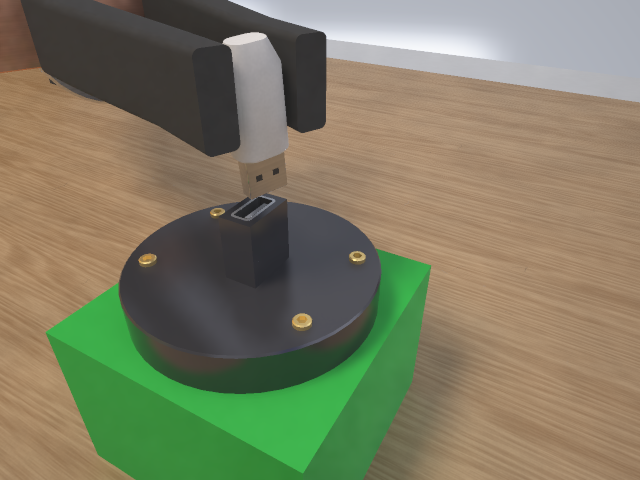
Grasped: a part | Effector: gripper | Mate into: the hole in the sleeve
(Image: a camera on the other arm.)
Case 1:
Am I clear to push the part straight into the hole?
Not yet. Swing the part's back end 4 deg right and 5 deg away from the camera, pivoting on its bottom. Twist it 24 deg counterclockwise, as seen from its back end. Shift the part 3.8 mm left and 2.2 mm away from the camera. Then push it straight in.
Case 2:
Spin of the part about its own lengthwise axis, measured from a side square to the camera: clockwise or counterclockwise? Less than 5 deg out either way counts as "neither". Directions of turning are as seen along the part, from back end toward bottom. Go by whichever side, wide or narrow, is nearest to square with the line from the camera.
counterclockwise
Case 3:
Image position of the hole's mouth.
(253, 207)
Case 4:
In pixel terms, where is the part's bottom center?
(265, 189)
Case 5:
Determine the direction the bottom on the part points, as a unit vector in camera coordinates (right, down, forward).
[0.04, 0.77, 0.63]
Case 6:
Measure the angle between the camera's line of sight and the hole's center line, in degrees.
61 deg
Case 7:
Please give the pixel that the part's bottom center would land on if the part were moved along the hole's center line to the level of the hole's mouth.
(267, 210)
